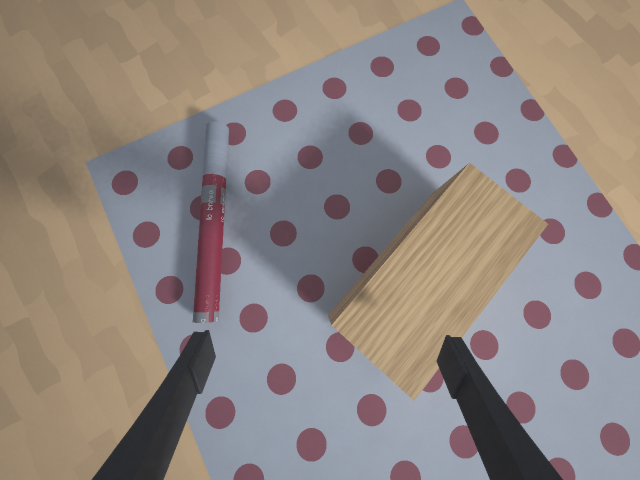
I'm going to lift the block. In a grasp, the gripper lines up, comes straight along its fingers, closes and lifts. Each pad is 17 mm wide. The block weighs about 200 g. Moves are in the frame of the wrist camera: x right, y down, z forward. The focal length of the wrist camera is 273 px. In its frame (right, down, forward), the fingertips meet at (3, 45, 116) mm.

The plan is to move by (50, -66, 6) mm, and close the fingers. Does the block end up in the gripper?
No.
